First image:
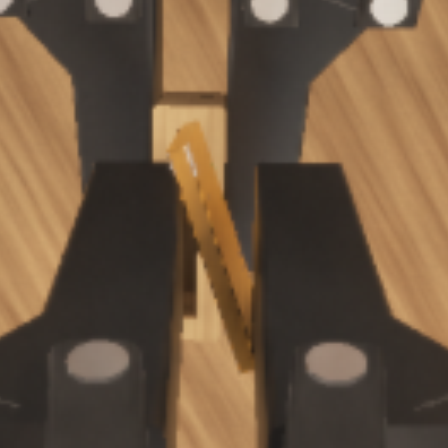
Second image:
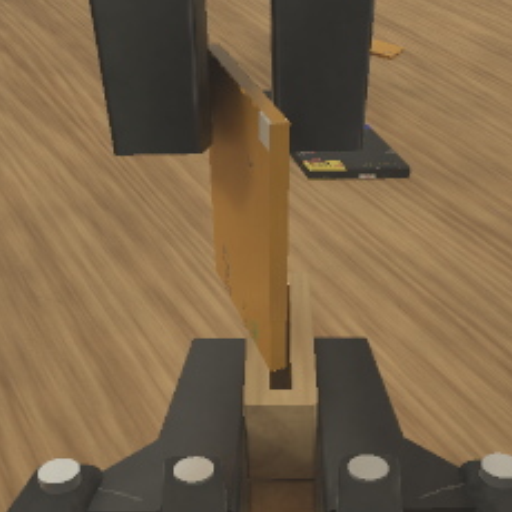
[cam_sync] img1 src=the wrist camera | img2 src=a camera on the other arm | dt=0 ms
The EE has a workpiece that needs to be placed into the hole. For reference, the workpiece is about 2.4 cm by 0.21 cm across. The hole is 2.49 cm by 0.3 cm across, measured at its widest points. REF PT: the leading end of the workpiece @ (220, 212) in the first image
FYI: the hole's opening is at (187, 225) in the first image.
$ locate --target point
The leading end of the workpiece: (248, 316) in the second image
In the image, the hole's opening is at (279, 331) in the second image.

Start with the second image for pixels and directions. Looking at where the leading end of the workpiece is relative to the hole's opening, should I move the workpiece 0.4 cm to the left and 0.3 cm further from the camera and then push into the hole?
Not yet. That move goes the wrong way. Twist the workpiece 20 degrees clockwise, as seen from its back end. Shift the workpiece 0.4 cm to the right and 0.3 cm further from the camera. Then guide it straight in.
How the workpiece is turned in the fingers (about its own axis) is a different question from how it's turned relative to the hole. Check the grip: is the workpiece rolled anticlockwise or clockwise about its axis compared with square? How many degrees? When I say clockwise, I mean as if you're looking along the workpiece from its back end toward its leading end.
18 degrees anticlockwise
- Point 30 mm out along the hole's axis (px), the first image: (177, 280)
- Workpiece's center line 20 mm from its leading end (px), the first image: (216, 240)
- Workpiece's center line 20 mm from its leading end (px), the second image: (244, 180)
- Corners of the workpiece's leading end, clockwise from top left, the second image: (215, 271), (229, 268), (285, 368), (269, 372)
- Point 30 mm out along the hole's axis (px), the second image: (277, 126)
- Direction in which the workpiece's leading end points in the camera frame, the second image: [-0.02, 0.75, 0.66]
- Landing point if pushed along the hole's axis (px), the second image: (249, 344)
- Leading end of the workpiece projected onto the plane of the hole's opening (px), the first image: (220, 205)
